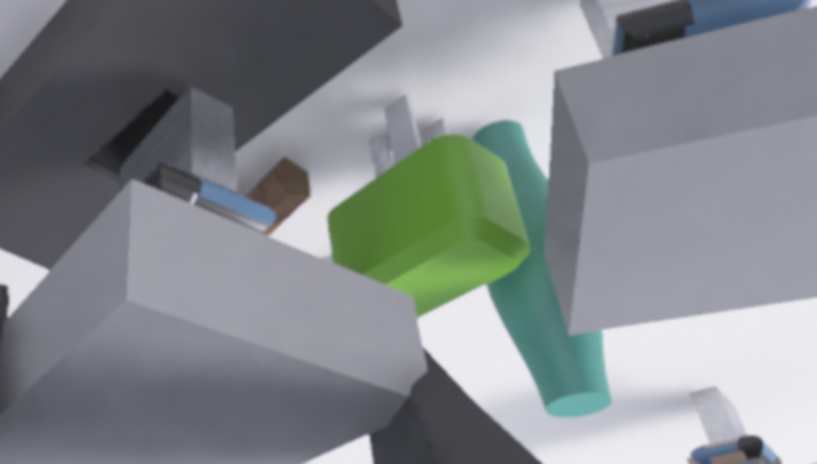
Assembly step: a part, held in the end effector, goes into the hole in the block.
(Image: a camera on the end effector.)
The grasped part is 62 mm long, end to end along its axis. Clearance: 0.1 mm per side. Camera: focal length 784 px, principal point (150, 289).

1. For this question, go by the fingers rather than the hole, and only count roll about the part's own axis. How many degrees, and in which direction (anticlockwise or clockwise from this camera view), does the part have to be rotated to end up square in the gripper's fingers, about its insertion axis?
29°, anticlockwise
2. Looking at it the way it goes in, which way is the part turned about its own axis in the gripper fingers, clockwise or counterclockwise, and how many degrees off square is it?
29° clockwise
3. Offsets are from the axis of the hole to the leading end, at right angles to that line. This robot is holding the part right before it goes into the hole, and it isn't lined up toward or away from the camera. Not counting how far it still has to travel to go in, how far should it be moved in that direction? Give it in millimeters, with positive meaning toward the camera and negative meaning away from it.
-7.3 mm
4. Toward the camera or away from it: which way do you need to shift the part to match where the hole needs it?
Away
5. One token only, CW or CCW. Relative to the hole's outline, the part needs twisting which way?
CW
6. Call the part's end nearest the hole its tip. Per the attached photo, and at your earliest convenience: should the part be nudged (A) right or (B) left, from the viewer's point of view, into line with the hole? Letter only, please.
B
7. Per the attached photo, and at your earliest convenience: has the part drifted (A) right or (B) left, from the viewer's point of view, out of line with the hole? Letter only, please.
A
